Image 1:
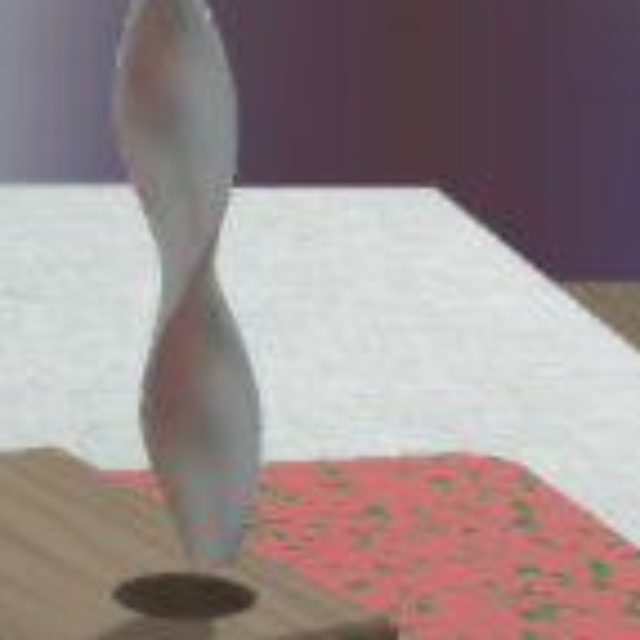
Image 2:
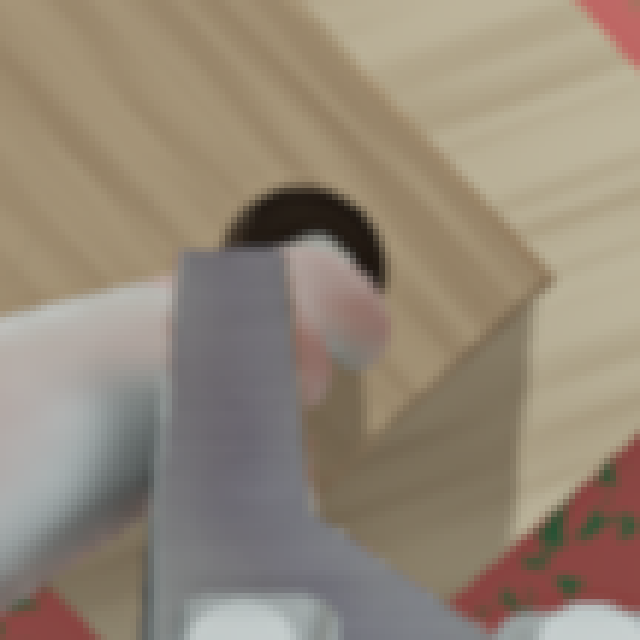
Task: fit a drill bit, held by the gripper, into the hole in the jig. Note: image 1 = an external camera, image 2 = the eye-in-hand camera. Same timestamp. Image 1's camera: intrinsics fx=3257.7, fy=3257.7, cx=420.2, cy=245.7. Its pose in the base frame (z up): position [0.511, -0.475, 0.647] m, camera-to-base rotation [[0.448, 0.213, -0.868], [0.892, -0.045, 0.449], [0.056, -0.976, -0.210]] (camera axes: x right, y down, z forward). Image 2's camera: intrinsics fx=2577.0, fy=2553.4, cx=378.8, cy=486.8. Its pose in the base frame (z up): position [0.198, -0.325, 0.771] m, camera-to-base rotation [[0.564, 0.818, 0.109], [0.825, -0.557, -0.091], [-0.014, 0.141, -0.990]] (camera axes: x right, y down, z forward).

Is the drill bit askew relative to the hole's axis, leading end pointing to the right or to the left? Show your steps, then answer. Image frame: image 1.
Leading end at (212, 551)
50 mm back along its center line: (172, 86)
If it were straight, that would be at (233, 87)
The difference has a component of 60.5 px to the left
At about 9.72 px/mm, that's 60.5 / 9.72 = 6.2 mm
Its rear end leans asin(6.2 / 50) = 7° that way, so its leading end points to the right
=> right

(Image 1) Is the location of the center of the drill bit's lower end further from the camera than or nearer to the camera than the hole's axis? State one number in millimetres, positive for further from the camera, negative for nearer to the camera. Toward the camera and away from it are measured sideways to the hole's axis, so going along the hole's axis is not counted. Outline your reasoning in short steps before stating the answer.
Leading end at (212, 551), hole at (184, 595)
Gap along the axis ≈ 6.2 mm
Pushed straight in, it lands at (209, 606)
Its miss has a component of 9.9 px nearer to the camera
Scale that way ≈ 2.99 px/mm
Offset = 9.9 / 2.99 = 3.3 mm
=> -3.3

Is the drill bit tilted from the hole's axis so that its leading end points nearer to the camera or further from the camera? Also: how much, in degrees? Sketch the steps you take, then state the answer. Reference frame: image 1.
If it were straight, the drill bit would be seen about 72° from end-on
It's seen about 74° from end-on
Its rear end leans 74 - 72 = 2° further from the camera, so its leading end points nearer to the camera
=> 2 degrees nearer

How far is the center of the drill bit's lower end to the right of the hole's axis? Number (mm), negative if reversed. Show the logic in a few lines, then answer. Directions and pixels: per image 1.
Leading end at (212, 551), hole at (184, 595)
Gap along the axis ≈ 6.2 mm
Pushed straight in, it lands at (209, 606)
Its miss has a component of 25.4 px to the right
Scale that way ≈ 9.35 px/mm
Offset = 25.4 / 9.35 = 2.7 mm
=> 2.7
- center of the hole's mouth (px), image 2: (302, 269)
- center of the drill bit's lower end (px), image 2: (336, 304)
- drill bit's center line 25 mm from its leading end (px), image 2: (287, 326)
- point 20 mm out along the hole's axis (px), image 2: (292, 283)
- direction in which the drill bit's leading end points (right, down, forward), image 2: [0.14, -0.14, 0.98]
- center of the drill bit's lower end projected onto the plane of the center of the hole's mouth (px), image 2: (338, 299)

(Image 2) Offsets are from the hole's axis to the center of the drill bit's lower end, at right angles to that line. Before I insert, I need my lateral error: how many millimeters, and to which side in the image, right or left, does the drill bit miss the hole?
3.3 mm, right
